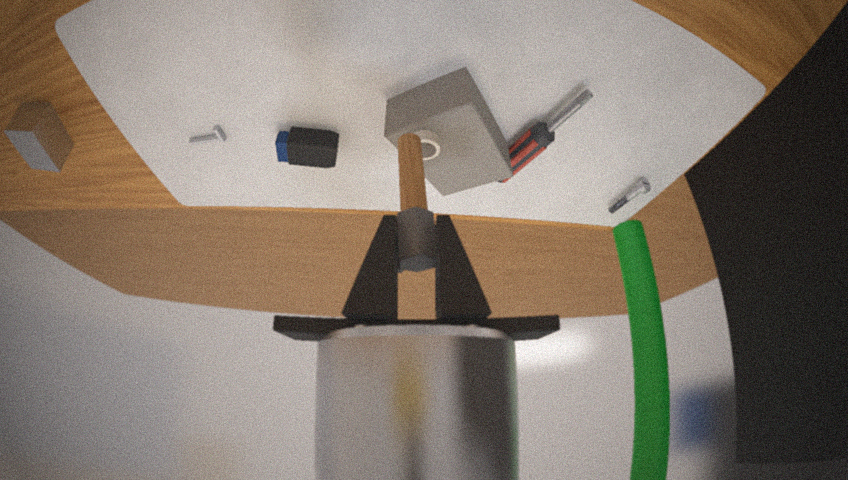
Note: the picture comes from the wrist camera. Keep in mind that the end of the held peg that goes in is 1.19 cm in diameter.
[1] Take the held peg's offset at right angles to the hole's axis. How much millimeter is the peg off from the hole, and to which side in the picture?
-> 8 mm to the left
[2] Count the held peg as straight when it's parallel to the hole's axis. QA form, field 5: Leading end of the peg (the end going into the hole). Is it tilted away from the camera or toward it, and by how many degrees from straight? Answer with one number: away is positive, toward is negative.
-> 4°
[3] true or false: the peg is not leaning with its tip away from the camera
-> false
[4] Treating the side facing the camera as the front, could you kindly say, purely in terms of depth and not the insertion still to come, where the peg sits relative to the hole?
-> In front of it
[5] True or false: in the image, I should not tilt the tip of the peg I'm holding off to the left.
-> True
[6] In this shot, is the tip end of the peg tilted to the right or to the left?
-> It's tilted to the left.
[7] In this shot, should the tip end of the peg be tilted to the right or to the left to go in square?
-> It should be tilted to the right.
